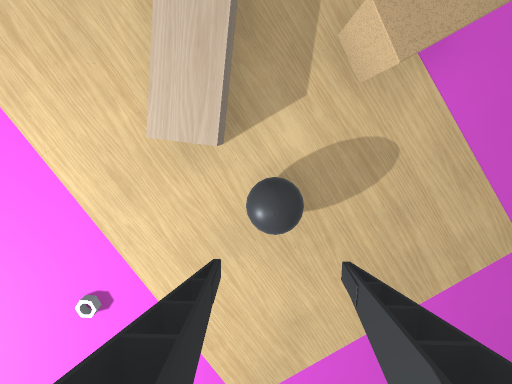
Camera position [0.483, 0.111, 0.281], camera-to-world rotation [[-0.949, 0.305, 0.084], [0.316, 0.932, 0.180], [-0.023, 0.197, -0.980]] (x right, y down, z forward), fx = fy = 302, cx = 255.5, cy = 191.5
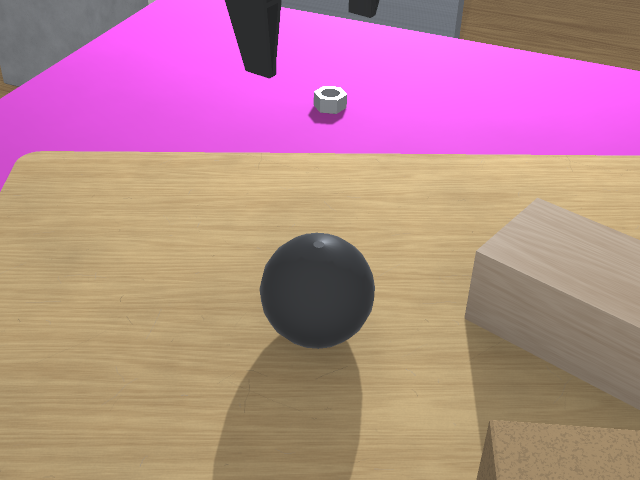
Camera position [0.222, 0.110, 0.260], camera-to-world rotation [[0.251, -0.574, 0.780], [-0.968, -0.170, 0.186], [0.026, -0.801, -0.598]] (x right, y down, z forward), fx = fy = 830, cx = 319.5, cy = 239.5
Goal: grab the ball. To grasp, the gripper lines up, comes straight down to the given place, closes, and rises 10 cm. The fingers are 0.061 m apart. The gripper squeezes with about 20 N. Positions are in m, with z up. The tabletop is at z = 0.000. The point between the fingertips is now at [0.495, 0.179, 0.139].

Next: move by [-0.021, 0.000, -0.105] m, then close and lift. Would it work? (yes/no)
no

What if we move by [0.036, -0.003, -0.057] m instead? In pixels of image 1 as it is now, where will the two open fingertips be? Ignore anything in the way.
[182, 243] and [269, 245]

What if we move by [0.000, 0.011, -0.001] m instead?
[228, 286] and [346, 288]

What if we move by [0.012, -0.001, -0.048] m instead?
[213, 240] and [304, 241]

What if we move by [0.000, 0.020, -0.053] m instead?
[241, 259] and [329, 261]

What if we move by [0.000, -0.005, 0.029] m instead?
[207, 289] and [356, 292]

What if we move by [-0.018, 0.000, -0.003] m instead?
[254, 255] and [374, 258]

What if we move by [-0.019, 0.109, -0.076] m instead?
[300, 337] and [375, 339]

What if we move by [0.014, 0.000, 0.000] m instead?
[194, 276] and [313, 278]
